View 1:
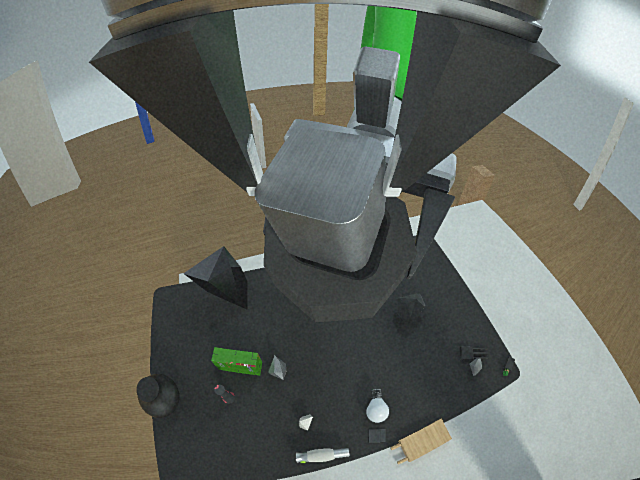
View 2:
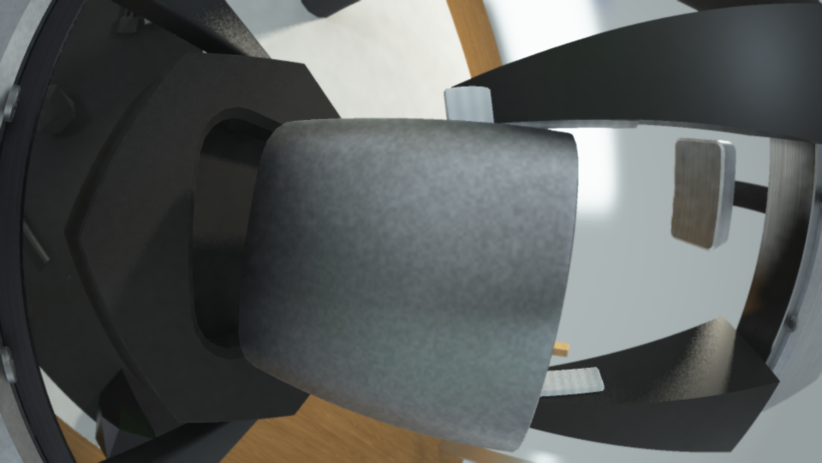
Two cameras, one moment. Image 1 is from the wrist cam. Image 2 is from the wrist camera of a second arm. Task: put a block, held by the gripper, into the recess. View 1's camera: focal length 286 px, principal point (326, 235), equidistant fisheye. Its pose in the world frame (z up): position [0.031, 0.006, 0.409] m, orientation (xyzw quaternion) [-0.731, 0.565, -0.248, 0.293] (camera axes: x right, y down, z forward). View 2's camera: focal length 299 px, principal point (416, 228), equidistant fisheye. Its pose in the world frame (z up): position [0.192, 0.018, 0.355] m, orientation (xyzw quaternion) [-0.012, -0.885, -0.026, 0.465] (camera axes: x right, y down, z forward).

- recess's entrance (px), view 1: (341, 231)
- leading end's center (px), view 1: (335, 225)
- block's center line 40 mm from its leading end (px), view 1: (323, 179)
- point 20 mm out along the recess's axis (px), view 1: (341, 213)
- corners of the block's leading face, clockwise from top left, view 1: (312, 183), (388, 200), (362, 276), (278, 250)
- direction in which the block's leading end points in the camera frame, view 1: [0.16, 0.49, 0.86]
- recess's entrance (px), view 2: (284, 235)
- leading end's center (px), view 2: (323, 249)
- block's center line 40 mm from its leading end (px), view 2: (498, 282)
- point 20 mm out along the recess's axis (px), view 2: (353, 238)
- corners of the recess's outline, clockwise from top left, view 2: (214, 103), (343, 159), (338, 314), (205, 360)
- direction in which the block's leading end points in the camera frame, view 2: [-0.95, -0.14, 0.28]
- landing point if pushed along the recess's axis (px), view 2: (291, 247)
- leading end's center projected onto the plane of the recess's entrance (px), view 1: (335, 234)
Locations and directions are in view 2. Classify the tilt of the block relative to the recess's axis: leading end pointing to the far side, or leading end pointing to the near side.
near side
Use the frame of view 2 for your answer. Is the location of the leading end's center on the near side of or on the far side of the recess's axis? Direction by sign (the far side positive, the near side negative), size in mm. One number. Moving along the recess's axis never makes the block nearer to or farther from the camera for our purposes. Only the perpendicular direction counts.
2.7
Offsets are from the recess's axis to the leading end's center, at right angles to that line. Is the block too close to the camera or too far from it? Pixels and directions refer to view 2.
Too far
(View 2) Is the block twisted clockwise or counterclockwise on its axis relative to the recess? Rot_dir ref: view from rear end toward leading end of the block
clockwise
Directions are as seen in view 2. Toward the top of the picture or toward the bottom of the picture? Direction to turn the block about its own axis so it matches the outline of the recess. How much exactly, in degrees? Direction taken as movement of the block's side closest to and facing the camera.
down, 3°
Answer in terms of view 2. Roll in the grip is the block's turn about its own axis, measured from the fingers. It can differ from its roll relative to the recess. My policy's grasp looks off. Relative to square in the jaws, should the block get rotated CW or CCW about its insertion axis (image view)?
CCW
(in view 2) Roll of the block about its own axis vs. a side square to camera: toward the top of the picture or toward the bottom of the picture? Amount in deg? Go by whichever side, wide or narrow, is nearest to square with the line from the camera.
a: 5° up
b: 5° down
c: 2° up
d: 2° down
b
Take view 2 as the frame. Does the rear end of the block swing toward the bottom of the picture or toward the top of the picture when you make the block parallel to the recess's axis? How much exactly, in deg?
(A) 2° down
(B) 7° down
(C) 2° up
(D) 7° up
D
